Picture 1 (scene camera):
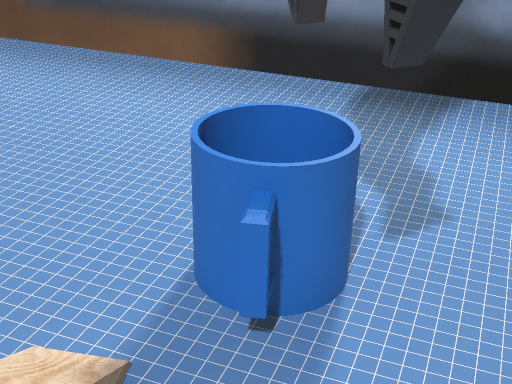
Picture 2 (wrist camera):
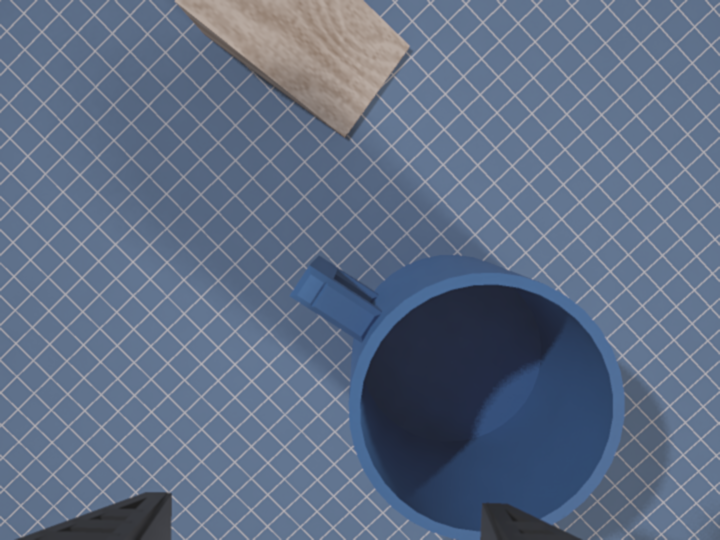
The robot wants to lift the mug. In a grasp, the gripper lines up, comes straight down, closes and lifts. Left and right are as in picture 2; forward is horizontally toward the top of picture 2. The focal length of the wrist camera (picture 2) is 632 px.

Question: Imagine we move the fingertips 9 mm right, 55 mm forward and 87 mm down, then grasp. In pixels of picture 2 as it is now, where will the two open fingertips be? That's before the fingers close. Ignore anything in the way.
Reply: (267, 248) and (462, 255)

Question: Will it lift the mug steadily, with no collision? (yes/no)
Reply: no
